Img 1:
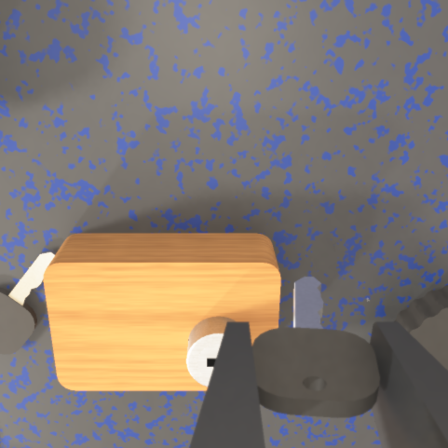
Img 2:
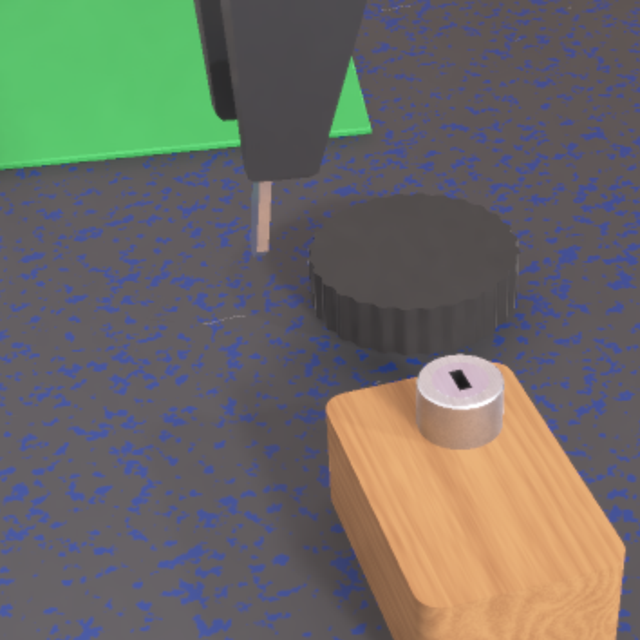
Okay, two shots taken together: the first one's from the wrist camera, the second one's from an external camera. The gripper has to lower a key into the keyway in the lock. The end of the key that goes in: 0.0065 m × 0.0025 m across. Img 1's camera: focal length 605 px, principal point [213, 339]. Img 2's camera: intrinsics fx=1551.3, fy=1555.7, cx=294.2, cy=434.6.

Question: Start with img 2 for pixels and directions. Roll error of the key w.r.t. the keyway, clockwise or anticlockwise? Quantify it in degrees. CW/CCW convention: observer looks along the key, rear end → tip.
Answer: 0 deg
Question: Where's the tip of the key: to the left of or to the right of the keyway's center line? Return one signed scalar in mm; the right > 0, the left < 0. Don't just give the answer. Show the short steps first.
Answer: Tip at [258, 253], keyway at [460, 379]
Gap along the axis ≈ 29.0 mm
Pushed straight in, it lands at [267, 363]
Its miss has a component of 192.0 px to the left
Scale that way ≈ 4.56 px/mm
Offset = 192.0 / 4.56 = 42.1 mm
Answer: -42.1
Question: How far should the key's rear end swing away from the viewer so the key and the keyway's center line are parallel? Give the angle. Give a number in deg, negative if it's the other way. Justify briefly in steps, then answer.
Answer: Tip at [258, 253]
10 mm back along its center line: [259, 215]
If it were straight, that would be at [254, 212]
The difference has a component of 2.1 px toward the viewer
At about 2.6 px/mm, that's 2.1 / 2.6 = 0.8 mm
Its rear end leans asin(0.8 / 10) = 5° that way, so its tip points away from the viewer
Answer: 5
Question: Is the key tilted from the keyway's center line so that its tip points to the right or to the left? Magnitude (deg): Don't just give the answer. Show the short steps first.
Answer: Tip at [258, 253]
10 mm back along its center line: [259, 215]
If it were straight, that would be at [254, 212]
The difference has a component of 5.3 px to the right
At about 4.85 px/mm, that's 5.3 / 4.85 = 1.1 mm
Its rear end leans asin(1.1 / 10) = 6° that way, so its tip points to the left
Answer: 6 deg left
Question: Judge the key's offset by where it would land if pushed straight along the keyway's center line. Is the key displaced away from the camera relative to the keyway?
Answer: Yes
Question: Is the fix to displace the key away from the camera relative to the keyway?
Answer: No
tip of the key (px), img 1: [308, 281]
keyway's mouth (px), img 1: [218, 362]
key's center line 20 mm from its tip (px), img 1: [310, 328]
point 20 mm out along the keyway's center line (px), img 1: [219, 400]
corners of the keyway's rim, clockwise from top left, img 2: [448, 372], [461, 369], [472, 387], [459, 390]
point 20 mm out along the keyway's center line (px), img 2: [461, 304]
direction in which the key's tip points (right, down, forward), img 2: [-0.05, 0.71, 0.70]
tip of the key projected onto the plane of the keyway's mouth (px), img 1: [293, 239]
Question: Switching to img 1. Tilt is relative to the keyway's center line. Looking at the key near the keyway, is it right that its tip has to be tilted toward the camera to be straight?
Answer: No
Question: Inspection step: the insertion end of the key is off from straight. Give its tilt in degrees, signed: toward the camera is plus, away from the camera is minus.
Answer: 4°
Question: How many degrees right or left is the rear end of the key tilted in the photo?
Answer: 7° left.
